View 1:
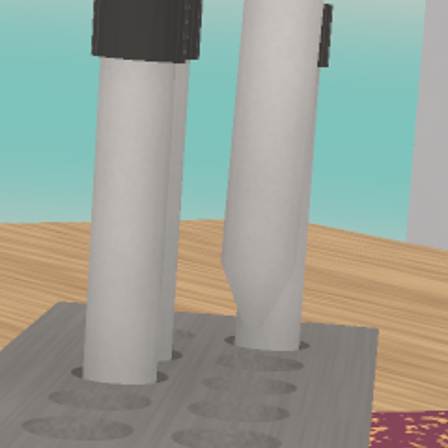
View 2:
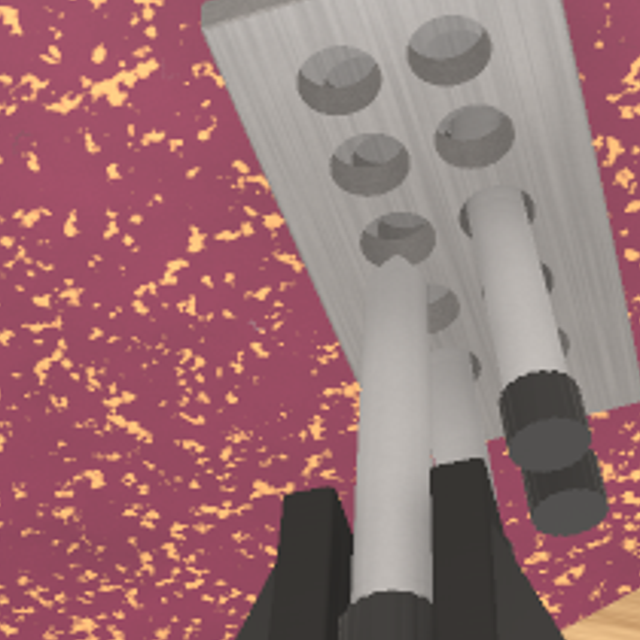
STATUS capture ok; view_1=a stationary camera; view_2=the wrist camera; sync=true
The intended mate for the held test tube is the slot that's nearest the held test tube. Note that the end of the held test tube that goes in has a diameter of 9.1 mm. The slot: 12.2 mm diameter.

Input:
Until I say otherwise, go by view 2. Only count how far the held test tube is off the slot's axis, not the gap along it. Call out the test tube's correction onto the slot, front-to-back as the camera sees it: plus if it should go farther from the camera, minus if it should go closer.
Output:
+3 mm

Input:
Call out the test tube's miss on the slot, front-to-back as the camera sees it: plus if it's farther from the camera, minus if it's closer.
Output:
-3 mm

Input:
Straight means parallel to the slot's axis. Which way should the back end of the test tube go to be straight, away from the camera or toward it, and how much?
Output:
Away from the camera, 13 degrees.

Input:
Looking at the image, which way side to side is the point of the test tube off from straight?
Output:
Right

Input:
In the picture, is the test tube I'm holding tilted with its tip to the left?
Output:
No

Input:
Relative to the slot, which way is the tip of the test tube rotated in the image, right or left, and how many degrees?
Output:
Right, 4 degrees
